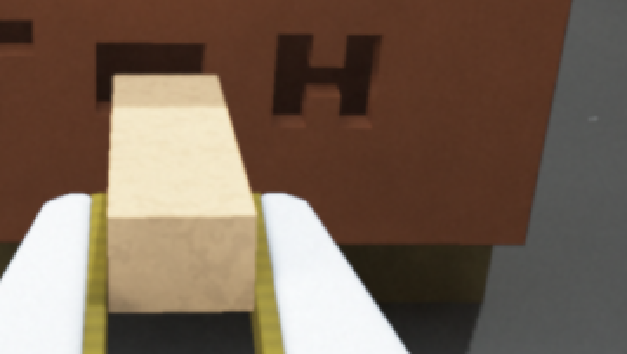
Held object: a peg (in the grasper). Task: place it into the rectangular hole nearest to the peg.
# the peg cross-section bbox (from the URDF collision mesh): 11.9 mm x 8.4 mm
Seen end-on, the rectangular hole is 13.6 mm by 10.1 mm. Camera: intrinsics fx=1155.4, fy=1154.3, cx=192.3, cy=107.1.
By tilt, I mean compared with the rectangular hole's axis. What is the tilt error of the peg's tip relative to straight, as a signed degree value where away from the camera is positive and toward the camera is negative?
+10°

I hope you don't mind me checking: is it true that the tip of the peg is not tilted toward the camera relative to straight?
Yes

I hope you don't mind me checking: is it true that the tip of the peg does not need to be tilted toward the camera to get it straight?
No

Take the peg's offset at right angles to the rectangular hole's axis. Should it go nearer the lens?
No

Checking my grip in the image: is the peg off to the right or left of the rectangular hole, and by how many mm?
Right, 1.7 mm

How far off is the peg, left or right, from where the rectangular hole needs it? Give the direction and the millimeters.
1.7 mm right
